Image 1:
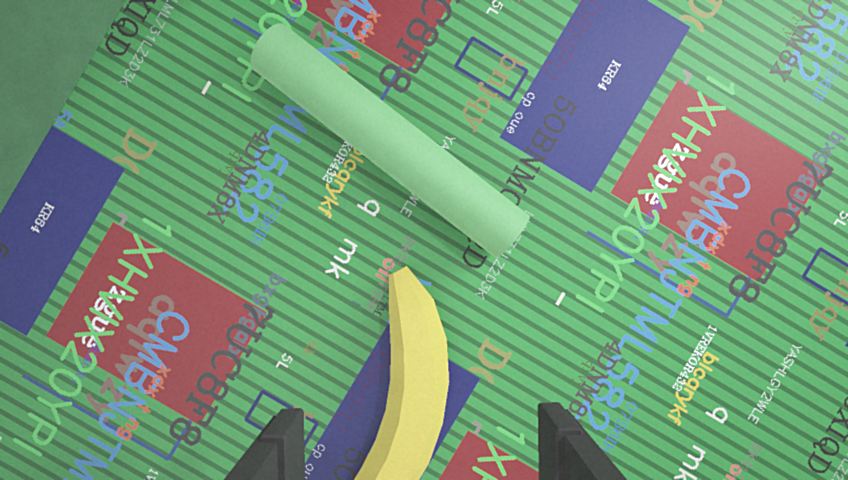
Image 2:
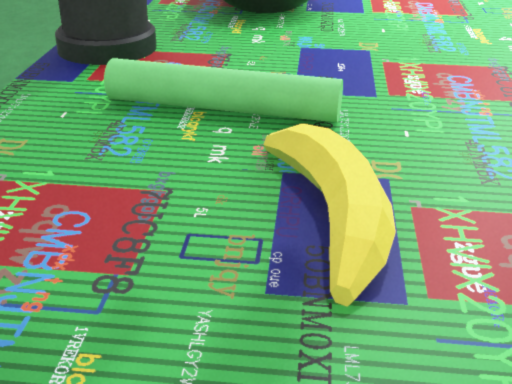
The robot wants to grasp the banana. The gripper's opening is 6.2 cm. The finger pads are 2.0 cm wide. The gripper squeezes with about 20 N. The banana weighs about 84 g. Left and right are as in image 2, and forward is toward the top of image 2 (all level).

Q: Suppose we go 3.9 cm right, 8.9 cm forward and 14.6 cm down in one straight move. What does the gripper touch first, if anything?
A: The plastic rod
